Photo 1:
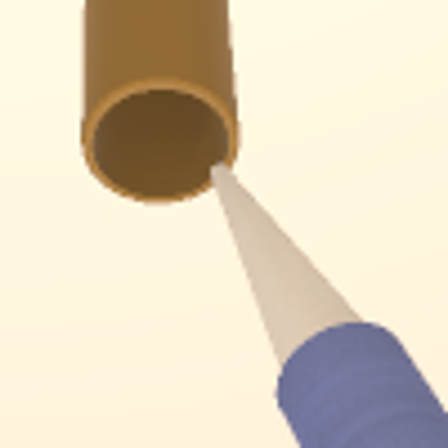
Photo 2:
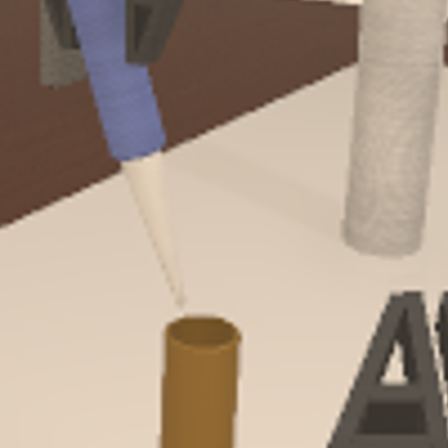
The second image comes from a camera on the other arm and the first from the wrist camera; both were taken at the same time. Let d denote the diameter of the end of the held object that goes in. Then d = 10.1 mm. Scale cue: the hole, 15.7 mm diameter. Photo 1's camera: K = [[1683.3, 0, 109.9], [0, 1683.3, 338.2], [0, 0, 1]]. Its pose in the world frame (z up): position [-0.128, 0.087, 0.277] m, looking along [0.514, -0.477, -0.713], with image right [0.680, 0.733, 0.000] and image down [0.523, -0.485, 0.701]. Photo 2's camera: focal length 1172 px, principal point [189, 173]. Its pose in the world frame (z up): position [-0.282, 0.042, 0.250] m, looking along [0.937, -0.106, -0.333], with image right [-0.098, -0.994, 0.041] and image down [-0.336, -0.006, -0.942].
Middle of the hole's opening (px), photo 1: [160, 145]
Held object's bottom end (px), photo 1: [218, 171]
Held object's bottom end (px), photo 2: [181, 304]
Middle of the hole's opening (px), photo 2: [202, 331]
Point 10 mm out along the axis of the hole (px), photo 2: [204, 293]
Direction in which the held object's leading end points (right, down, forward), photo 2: [0.24, 0.92, 0.31]
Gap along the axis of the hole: 4.9 mm
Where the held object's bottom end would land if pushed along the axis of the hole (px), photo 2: [181, 323]
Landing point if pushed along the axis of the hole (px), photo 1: [217, 145]
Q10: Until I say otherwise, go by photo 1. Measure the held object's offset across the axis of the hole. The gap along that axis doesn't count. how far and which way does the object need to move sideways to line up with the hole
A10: 6.5 mm left
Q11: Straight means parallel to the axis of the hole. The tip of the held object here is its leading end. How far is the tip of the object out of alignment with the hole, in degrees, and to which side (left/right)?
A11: 14.3 degrees, left
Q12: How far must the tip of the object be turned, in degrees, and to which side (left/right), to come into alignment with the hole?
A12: 14.3 degrees, right
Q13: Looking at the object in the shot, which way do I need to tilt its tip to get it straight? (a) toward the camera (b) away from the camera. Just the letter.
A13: a
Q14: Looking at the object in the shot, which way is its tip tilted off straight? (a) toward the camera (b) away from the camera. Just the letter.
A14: b
